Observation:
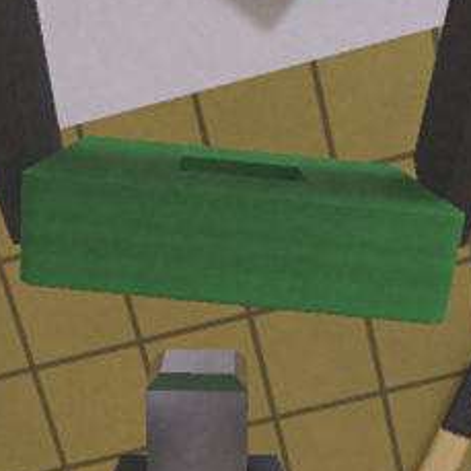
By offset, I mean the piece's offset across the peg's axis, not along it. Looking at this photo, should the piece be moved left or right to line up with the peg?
It should be moved left.
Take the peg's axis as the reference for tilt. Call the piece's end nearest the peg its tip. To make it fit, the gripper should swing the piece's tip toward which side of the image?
Right
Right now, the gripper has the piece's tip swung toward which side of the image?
Left
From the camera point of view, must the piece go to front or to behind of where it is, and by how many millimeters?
To behind, 2.0 mm
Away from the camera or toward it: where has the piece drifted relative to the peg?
Toward it
